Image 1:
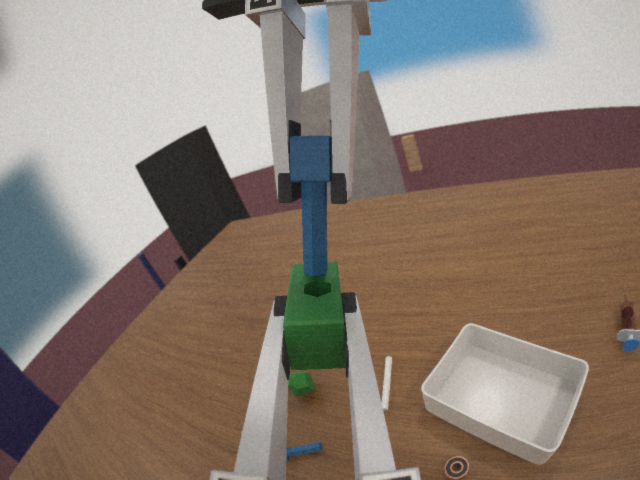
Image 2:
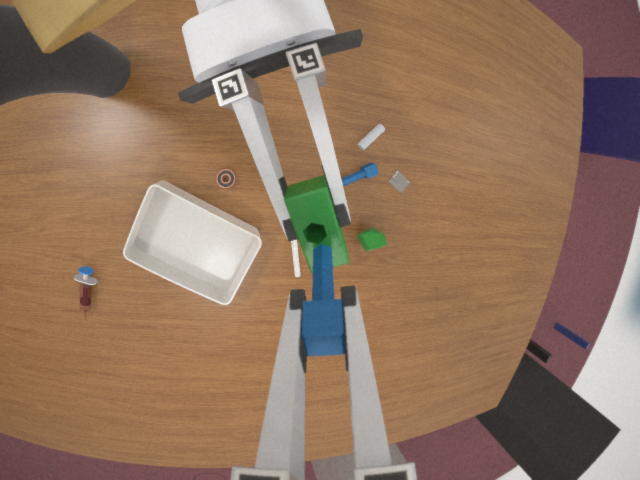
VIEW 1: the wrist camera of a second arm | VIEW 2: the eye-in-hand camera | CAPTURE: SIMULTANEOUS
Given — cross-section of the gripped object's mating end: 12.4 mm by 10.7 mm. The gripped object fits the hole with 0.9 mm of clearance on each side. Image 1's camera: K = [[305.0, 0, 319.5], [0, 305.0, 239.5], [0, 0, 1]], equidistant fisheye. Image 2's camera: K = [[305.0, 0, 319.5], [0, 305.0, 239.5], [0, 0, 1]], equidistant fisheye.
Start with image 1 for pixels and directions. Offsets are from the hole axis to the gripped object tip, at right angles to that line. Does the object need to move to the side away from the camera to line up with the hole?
No
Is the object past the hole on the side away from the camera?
Yes
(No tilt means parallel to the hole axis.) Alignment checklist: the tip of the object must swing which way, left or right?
right
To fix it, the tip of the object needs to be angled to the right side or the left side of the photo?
It needs to be angled to the right side.
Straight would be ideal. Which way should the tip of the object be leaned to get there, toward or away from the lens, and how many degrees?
Away from the lens, 9°
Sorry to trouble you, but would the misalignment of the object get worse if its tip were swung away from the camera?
No
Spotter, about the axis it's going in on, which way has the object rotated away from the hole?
Clockwise
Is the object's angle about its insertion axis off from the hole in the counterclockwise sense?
No.
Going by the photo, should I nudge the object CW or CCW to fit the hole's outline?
Nudge it 12° CCW.
